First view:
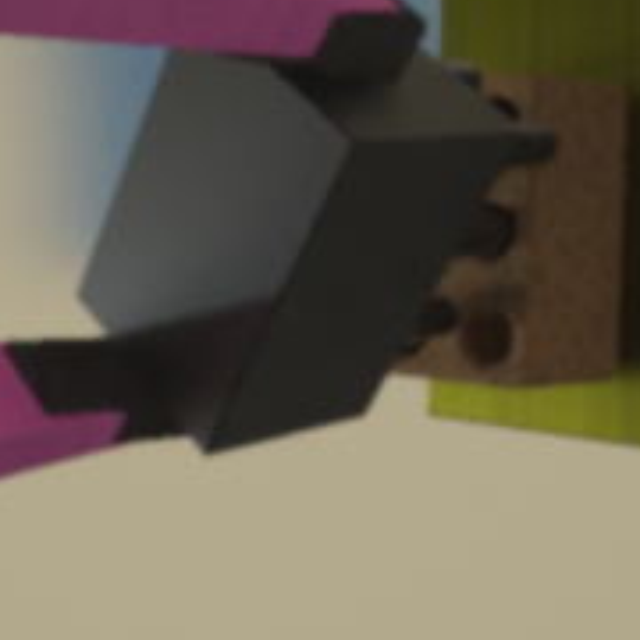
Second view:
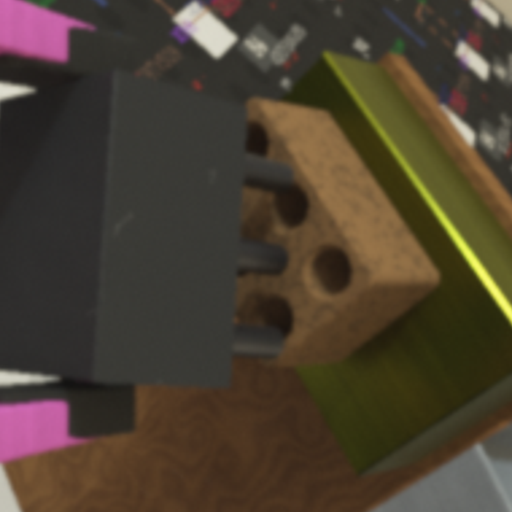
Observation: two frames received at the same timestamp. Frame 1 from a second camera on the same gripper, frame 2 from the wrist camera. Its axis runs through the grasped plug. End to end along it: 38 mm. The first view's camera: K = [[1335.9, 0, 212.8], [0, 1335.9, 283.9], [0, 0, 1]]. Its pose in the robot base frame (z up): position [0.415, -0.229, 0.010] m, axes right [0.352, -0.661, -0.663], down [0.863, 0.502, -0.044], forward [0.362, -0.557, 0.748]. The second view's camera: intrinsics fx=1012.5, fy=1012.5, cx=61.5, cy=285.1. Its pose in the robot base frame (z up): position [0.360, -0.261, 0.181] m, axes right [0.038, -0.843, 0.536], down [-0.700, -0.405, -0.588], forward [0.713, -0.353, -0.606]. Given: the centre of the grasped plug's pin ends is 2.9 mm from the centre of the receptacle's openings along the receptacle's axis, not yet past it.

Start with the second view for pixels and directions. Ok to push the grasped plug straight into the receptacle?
No. Tilt the grasped plug's rear end 5° down in the image and 4° closer to the camera, pivoting on its leading end. Roll it 36° counterclockwise, as seen from its rear end. Shift the grasped plug 4.4 mm up in the image. Then guide it straight in.
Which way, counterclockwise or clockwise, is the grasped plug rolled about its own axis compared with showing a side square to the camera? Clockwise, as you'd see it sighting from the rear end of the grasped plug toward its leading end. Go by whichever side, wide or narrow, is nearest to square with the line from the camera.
counterclockwise
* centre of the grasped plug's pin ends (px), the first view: (453, 201)
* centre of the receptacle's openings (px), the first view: (447, 230)
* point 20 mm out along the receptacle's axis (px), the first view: (329, 225)
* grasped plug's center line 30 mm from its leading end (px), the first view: (261, 221)
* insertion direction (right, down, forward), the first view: [0.75, 0.00, 0.66]
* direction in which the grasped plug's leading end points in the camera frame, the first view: [0.75, -0.11, 0.65]
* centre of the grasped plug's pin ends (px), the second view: (244, 261)
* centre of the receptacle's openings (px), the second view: (259, 232)
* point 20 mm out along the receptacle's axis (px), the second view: (170, 227)
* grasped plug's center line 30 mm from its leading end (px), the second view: (91, 237)
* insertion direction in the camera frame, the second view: [0.75, 0.00, 0.66]
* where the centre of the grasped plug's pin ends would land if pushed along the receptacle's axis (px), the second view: (256, 261)
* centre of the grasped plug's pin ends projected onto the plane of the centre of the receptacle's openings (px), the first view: (469, 202)
